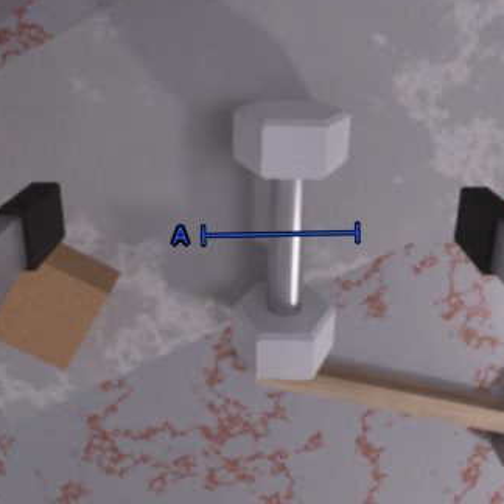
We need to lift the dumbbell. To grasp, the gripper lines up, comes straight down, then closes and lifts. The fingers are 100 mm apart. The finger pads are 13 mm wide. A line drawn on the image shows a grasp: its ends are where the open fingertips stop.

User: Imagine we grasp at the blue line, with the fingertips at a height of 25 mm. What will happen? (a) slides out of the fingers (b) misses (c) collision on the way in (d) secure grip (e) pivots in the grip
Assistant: d
